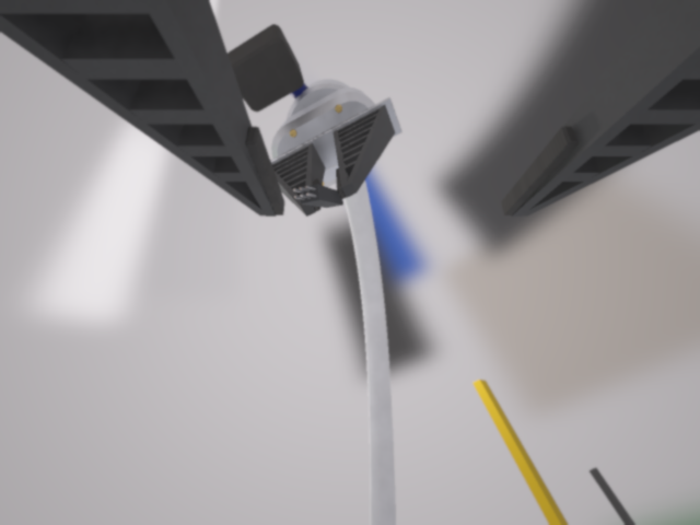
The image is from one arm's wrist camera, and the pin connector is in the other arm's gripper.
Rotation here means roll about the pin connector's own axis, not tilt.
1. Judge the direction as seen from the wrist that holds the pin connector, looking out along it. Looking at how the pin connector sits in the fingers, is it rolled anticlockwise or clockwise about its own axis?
anticlockwise

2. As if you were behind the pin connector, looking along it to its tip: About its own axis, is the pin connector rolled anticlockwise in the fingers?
yes

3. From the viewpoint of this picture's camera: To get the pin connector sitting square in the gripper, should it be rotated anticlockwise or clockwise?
anticlockwise

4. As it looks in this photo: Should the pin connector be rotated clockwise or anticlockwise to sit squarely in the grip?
anticlockwise
